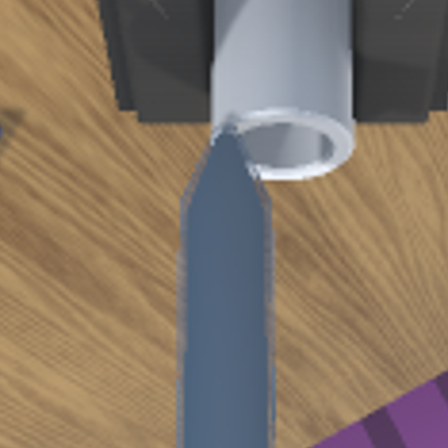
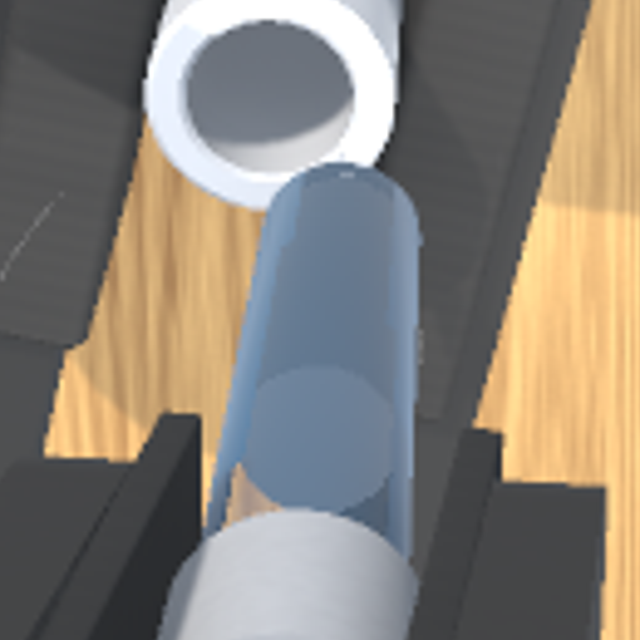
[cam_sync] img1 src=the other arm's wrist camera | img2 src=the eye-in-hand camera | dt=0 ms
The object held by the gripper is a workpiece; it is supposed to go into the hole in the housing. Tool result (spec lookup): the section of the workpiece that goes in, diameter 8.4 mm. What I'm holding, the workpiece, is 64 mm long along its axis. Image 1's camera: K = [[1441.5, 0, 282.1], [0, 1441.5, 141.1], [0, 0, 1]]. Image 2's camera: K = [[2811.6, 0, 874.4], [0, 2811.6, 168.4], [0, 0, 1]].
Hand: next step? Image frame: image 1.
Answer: Swing the workpiece's tail end 5 deg toward the viewer, pivoting on its tip. Shift the workpiece 5.3 mm to the right and 4.2 mm away from the viewer. Then push it straight in.
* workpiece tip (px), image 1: (226, 128)
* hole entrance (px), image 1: (282, 149)
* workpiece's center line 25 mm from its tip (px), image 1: (226, 393)
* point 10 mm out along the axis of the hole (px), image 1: (282, 244)
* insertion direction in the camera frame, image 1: [0.00, -0.87, 0.49]
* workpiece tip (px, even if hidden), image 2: (346, 192)
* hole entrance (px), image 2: (270, 100)
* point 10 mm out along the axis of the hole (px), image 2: (258, 169)
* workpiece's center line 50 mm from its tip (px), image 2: (301, 584)
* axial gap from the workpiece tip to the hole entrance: 0.2 mm
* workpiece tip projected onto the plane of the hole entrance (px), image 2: (346, 190)
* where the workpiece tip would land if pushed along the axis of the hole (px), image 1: (226, 126)
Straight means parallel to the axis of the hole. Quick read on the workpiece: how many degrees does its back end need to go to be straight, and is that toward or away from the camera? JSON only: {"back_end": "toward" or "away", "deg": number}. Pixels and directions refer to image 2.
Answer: {"back_end": "away", "deg": 5}
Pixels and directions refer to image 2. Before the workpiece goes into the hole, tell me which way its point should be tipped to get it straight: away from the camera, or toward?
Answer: Toward
